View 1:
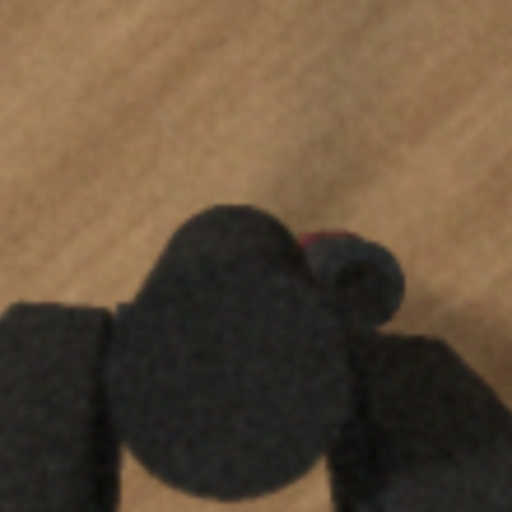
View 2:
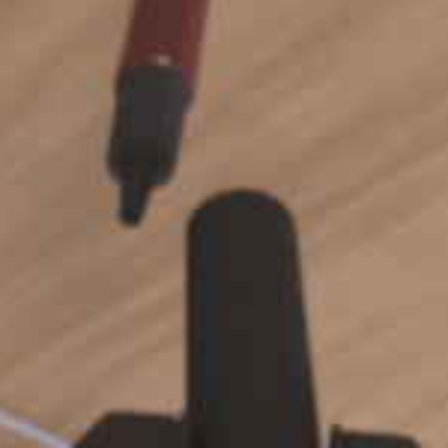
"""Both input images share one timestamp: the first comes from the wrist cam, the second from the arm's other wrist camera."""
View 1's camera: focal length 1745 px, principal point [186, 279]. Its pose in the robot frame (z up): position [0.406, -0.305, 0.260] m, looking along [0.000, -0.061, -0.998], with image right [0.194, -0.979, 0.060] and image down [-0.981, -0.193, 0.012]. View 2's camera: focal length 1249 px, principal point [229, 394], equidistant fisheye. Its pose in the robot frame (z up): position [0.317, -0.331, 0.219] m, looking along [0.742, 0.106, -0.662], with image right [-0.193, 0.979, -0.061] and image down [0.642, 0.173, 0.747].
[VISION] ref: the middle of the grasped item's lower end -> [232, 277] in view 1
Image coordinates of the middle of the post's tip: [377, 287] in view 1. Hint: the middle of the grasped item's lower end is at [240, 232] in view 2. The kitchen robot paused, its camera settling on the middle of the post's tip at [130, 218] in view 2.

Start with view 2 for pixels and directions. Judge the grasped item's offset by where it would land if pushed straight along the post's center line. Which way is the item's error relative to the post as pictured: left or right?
Right
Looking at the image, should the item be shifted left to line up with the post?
Yes
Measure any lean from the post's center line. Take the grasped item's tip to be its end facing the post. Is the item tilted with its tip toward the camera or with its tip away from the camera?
It's tilted 5° with its tip away from the camera.
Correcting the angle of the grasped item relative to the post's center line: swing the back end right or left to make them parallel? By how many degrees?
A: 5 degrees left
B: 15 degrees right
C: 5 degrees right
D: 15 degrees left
A
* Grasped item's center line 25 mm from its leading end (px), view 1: [231, 310]
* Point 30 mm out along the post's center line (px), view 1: [454, 295]
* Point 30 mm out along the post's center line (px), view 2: [93, 425]
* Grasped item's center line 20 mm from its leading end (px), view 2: [248, 354]
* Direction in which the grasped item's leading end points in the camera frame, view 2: [-0.03, -0.69, 0.72]
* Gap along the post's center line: 0.9 mm
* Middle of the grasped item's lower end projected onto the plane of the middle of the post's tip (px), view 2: [241, 227]
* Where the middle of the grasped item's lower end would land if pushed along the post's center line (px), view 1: [232, 277]
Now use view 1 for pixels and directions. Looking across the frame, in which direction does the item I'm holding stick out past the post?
To the left.
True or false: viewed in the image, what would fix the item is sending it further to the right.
True
